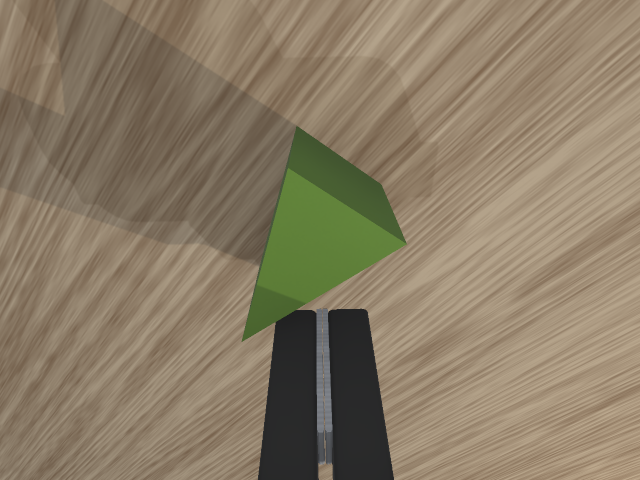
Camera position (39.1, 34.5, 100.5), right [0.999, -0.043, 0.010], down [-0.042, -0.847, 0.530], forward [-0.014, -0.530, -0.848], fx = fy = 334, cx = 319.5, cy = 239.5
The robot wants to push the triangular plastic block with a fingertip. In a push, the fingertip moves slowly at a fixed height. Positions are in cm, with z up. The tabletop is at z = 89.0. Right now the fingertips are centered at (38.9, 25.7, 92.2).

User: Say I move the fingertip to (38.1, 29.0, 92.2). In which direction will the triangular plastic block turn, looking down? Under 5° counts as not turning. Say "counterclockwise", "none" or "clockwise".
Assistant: clockwise
